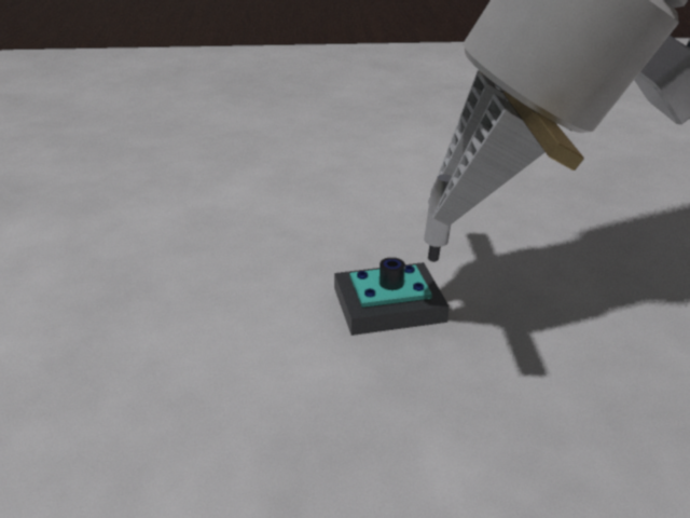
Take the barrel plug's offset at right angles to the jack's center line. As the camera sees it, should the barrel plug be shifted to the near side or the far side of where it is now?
the far side
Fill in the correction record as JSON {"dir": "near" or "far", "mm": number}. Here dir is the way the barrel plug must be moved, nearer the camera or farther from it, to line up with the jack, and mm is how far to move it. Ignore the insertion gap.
{"dir": "far", "mm": 15}
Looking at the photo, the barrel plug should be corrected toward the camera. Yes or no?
No
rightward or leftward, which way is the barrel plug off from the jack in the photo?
rightward
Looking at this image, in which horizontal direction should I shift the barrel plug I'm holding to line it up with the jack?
To the left.
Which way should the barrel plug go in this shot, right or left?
It should go left.
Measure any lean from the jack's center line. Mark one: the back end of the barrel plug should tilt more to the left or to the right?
left
